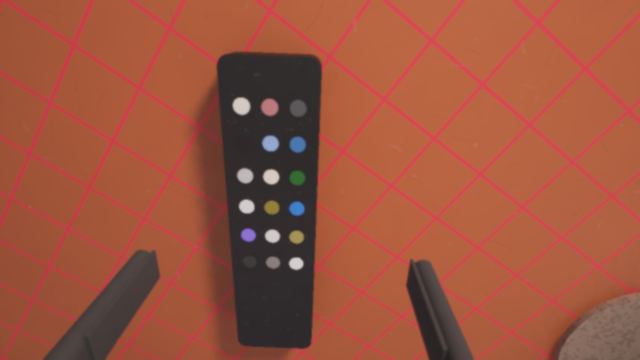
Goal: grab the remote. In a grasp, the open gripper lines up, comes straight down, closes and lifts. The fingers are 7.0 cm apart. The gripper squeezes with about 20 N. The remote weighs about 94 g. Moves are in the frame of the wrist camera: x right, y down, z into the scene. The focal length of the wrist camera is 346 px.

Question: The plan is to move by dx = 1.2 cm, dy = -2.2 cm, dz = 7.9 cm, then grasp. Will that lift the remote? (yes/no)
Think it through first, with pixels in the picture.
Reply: Open fingertips: (254, 183) and (392, 188)
Their height above the table: 0.3 cm
Way in: a finger hits the remote at (247, 186).
Answer: no
